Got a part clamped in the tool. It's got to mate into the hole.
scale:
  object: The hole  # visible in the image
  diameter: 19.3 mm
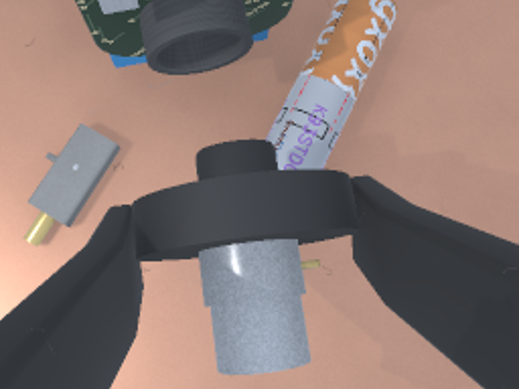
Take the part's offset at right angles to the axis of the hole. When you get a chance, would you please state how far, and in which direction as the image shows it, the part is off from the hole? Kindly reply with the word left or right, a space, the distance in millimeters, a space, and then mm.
right 3 mm
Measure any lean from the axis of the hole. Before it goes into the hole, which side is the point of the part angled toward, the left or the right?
It's angled toward the right.
